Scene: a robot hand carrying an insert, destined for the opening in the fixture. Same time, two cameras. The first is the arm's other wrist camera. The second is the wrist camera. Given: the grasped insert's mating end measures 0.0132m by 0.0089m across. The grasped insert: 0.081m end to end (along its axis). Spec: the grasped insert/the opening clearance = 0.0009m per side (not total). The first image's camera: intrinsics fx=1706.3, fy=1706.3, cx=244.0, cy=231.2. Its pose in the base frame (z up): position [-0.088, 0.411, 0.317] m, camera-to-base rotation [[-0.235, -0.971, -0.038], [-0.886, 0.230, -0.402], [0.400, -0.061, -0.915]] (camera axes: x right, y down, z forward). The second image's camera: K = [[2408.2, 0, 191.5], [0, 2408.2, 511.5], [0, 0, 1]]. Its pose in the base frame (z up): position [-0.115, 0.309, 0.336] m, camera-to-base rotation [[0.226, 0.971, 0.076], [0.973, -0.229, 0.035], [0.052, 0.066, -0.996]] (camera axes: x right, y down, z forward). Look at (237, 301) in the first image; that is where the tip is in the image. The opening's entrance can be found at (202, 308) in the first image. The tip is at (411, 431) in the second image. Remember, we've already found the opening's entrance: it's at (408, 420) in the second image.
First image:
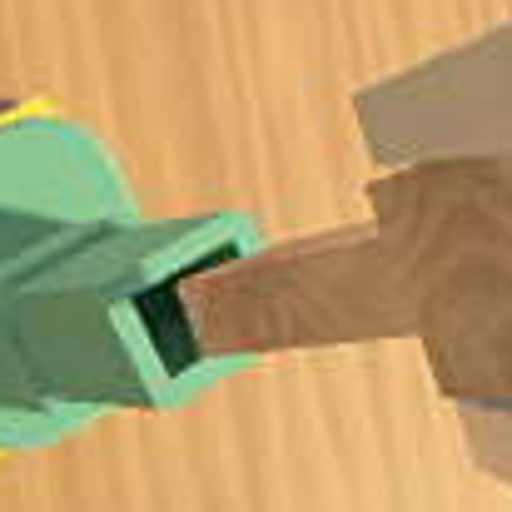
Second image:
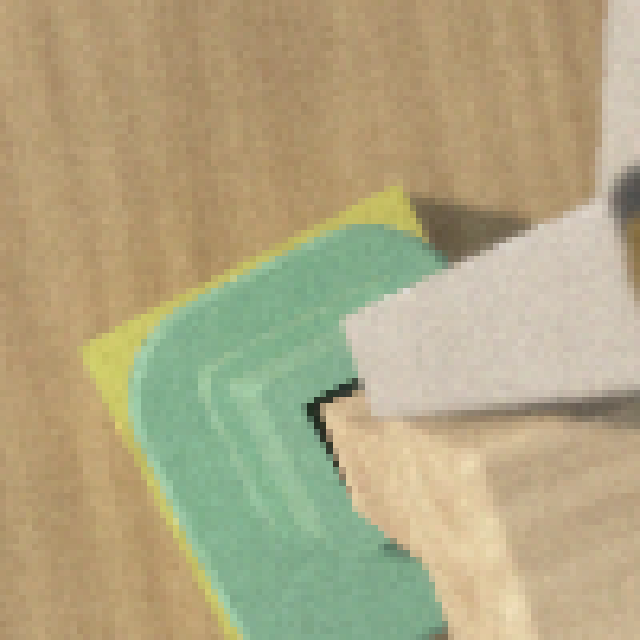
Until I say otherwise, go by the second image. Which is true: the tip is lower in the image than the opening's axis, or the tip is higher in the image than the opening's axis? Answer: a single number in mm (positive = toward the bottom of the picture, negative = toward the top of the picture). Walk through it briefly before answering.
Tip at (411, 431), opening at (408, 420)
Gap along the axis ≈ 8.5 mm
Pushed straight in, it lands at (397, 427)
Its miss has a component of 7.0 px toward the bottom of the picture
Scale that way ≈ 11.68 px/mm
Offset = 7.0 / 11.68 = 0.6 mm
Final answer: 0.6
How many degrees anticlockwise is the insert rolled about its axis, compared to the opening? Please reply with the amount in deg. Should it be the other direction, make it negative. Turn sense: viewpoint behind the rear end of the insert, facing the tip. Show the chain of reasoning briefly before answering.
Across its tip, its midline runs from (397, 387) to (425, 474)
Matched to the opening, that would run from (391, 390) to (432, 472)
So it's rolled about 8° clockwise
Final answer: -8
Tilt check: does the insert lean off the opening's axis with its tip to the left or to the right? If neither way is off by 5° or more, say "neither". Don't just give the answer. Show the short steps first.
Tip at (411, 431)
50 mm back along its center line: (546, 494)
If it were straight, that would be at (527, 457)
The difference has a component of 19.5 px to the right
At about 16.11 px/mm, that's 19.5 / 16.11 = 1.2 mm
Its rear end leans asin(1.2 / 50) = 1° that way, so its tip points to the left
Final answer: neither
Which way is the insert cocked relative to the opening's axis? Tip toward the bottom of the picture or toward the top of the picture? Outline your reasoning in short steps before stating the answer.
Tip at (411, 431)
50 mm back along its center line: (546, 494)
If it were straight, that would be at (527, 457)
The difference has a component of 37.3 px toward the bottom of the picture
At about 16.24 px/mm, that's 37.3 / 16.24 = 2.3 mm
Its rear end leans asin(2.3 / 50) = 3° that way, so its tip points toward the top of the picture
Final answer: Up
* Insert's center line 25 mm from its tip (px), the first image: (330, 283)
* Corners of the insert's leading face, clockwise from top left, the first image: (180, 287), (270, 252), (293, 314), (203, 351)
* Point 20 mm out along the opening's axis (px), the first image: (272, 304)
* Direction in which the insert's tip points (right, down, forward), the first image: [-0.38, 0.11, 0.92]
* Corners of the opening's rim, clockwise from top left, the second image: (302, 404), (458, 324), (514, 436), (359, 516)
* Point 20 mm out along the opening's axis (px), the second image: (444, 428)
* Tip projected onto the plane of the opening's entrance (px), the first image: (209, 302)
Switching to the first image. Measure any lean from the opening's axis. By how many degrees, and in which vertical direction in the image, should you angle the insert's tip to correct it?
3° up
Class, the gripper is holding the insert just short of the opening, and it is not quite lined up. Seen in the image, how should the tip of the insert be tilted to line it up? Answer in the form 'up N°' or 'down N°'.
up 3°
